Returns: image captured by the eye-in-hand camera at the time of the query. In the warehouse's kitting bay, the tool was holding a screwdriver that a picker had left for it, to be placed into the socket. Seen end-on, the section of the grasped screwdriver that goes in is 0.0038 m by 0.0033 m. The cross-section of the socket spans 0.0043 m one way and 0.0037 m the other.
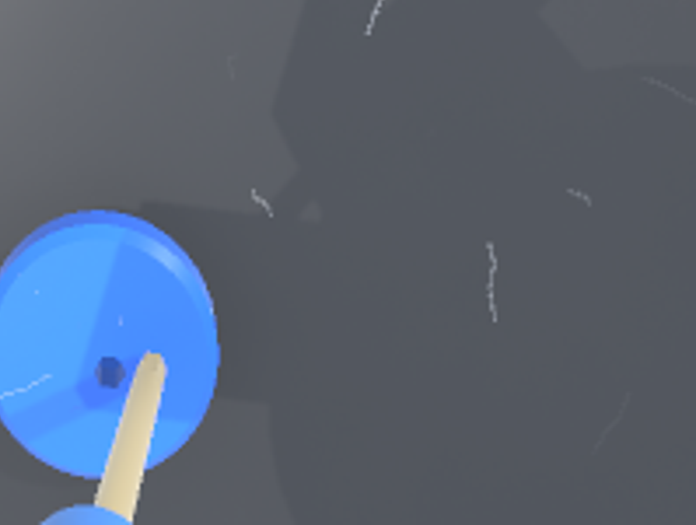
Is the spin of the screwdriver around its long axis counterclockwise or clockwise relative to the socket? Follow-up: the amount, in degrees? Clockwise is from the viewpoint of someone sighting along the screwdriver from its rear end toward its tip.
Hard to tell from this view: somewhere between 6° clockwise and 23° counterclockwise. I'd look again from closer, or from another side.
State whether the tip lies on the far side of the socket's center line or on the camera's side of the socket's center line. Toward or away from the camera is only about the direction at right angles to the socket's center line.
camera's side
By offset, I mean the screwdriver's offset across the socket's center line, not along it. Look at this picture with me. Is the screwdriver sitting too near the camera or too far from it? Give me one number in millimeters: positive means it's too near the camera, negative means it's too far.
+2 mm
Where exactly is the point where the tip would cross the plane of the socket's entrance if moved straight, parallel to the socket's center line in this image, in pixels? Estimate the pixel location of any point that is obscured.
[152, 360]
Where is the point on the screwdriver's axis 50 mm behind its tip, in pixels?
[117, 497]
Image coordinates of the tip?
[152, 367]
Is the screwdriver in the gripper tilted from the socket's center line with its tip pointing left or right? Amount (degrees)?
right, 5°
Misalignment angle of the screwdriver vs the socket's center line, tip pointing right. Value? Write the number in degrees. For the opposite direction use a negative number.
5
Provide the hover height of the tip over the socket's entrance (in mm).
2 mm
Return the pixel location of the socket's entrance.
[109, 372]
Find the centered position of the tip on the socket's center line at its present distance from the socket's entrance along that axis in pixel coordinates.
[109, 379]
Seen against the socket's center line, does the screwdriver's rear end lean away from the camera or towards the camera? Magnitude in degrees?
towards, 15°
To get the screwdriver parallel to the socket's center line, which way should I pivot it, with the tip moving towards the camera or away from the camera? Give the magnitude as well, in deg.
towards, 15°
